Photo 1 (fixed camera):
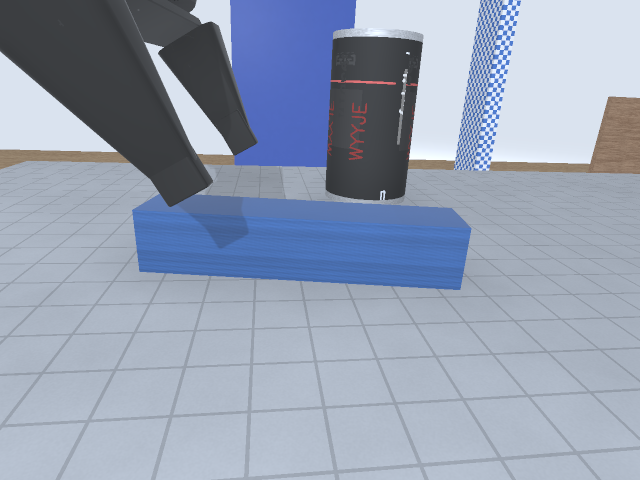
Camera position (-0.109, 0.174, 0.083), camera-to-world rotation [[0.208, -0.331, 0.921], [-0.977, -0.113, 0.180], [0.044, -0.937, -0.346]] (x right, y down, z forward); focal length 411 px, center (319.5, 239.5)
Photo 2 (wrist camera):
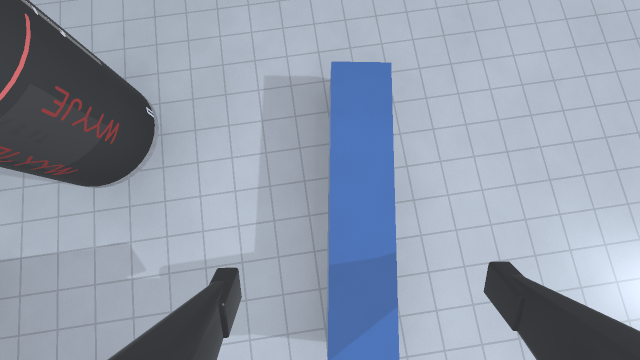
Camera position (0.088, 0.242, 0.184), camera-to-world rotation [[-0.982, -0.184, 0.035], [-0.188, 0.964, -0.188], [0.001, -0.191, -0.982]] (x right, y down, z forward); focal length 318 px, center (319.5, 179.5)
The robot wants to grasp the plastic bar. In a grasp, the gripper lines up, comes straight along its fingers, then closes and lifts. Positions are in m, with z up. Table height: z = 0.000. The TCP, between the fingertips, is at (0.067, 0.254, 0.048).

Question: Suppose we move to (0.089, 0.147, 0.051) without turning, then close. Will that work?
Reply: No

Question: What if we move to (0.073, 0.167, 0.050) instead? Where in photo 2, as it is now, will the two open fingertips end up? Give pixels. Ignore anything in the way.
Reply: (272, 87) and (493, 82)

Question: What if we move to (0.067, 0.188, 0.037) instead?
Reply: (277, 141) and (486, 136)

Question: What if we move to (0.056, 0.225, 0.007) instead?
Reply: (290, 224) and (473, 220)

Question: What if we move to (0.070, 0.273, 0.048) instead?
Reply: (222, 331) and (474, 325)
